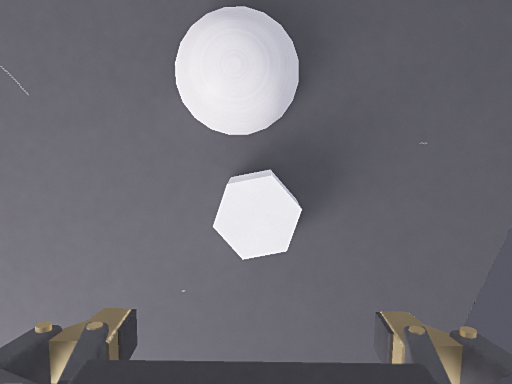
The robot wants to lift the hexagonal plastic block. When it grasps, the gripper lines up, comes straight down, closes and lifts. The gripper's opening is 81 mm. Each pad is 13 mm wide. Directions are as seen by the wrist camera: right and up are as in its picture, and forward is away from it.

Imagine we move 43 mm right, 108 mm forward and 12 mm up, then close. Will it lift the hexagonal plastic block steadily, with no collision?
No.
